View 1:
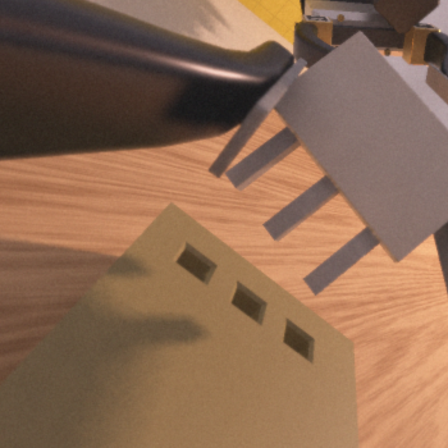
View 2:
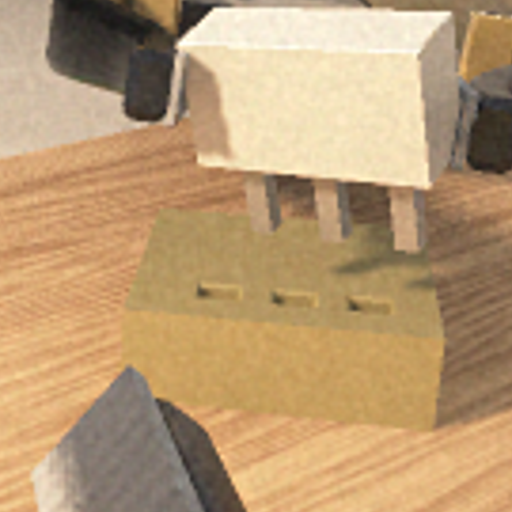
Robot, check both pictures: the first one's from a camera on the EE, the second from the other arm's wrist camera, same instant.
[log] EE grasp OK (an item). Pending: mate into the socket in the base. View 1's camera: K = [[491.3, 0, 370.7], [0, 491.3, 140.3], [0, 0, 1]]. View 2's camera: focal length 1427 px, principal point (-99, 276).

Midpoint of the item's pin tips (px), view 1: (270, 233)
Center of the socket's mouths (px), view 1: (249, 302)
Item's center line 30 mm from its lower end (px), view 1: (397, 132)
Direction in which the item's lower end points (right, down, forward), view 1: [-0.78, 0.61, -0.15]
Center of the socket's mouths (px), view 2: (294, 297)
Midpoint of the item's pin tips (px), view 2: (336, 235)
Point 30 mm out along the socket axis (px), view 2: (311, 118)
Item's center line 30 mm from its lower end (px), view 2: (314, 64)
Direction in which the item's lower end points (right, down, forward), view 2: [0.26, 0.83, 0.49]
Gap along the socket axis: 12 mm
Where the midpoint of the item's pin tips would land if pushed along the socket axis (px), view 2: (329, 305)
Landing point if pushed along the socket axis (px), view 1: (227, 278)
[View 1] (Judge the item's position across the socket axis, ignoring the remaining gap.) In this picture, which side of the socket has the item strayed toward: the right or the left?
It has strayed toward the left.
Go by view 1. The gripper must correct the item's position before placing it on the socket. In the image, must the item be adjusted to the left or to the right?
To the right
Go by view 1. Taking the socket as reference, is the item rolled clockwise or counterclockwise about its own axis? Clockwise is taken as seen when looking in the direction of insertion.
Clockwise
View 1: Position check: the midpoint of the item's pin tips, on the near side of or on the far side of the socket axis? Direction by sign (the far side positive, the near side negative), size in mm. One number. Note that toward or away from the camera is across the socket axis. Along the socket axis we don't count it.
+1
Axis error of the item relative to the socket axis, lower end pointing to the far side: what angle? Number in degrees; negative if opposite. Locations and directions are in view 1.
-16
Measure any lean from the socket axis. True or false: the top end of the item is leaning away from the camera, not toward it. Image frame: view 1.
True
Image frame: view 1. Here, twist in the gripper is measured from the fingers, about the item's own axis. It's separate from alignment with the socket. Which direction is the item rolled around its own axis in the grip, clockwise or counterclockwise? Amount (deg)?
Clockwise, 21°
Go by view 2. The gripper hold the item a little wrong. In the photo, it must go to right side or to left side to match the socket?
Left side
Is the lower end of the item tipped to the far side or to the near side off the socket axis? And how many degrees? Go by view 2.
Far side, 14°
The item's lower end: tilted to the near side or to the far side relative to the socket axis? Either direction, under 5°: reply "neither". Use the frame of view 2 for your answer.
Far side
